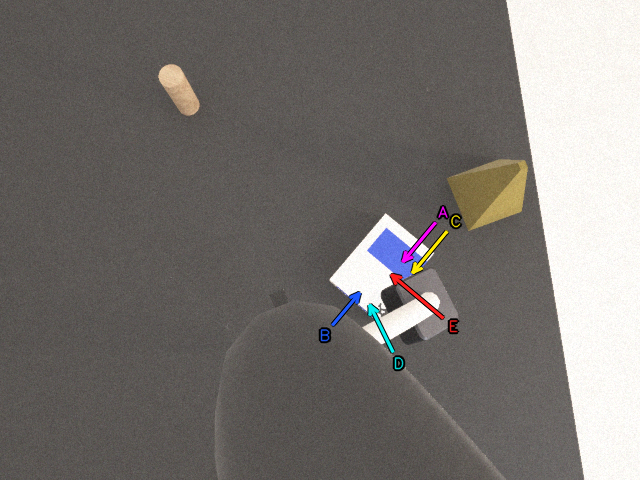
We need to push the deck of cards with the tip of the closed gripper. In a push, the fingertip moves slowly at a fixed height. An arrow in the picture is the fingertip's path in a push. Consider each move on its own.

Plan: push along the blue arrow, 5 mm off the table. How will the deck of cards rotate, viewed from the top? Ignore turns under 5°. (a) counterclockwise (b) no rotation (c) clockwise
b

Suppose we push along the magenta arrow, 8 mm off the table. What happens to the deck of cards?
It slides, and turns clockwise by about 15° (seen from above).

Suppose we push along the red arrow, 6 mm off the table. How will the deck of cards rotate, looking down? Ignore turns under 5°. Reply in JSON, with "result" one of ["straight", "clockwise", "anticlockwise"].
{"result": "straight"}
